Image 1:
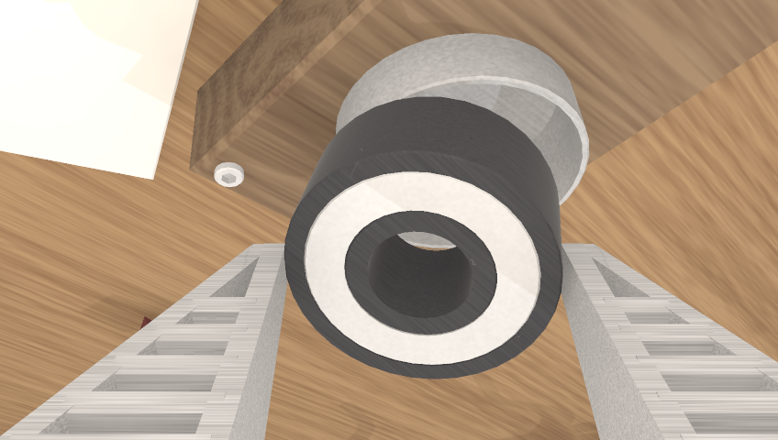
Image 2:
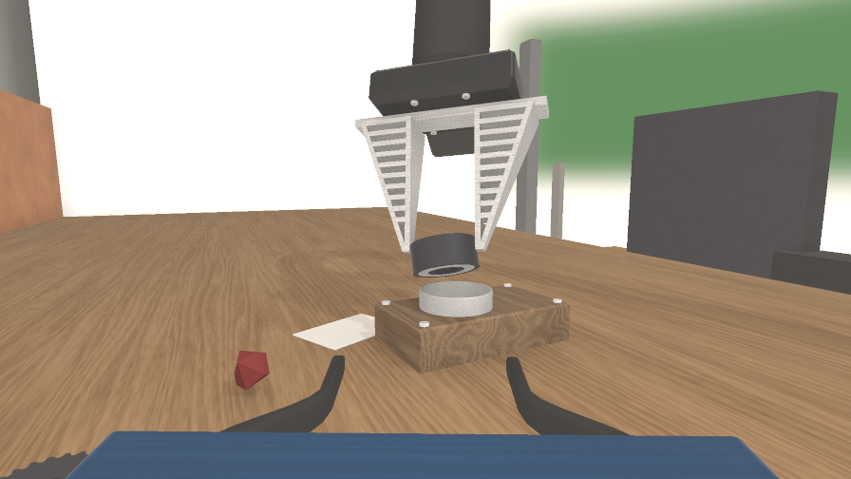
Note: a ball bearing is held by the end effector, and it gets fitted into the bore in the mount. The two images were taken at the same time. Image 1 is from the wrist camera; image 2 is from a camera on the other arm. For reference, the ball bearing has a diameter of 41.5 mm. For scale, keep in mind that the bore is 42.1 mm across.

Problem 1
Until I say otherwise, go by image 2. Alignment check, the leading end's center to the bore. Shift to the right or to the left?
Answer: right
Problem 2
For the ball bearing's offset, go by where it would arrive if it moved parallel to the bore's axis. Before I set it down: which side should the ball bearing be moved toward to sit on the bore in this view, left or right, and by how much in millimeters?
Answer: Right, 5.9 millimeters
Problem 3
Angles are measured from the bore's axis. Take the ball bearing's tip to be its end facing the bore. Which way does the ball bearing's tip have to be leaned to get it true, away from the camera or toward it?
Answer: Away
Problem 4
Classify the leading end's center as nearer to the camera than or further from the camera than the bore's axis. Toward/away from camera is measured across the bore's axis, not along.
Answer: further
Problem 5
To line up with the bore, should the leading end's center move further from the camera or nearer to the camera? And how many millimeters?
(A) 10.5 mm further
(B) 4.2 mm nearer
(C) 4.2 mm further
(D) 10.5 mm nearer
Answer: B
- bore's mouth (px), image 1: (463, 173)
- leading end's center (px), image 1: (432, 211)
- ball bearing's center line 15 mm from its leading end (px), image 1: (422, 263)
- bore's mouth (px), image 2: (455, 288)
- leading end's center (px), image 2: (446, 270)
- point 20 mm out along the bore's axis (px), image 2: (456, 256)
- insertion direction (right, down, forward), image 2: [0.00, 0.99, 0.14]
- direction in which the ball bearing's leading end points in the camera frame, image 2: [0.12, 0.96, -0.23]
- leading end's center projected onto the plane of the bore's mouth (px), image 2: (446, 287)
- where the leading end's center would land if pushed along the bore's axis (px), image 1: (426, 166)
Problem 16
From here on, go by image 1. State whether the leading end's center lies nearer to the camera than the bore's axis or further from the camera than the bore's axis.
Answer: nearer
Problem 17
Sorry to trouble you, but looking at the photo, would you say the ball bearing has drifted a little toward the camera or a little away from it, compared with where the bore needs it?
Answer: toward
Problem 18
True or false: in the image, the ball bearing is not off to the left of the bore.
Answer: False
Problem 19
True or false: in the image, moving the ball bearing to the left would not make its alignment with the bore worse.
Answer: False
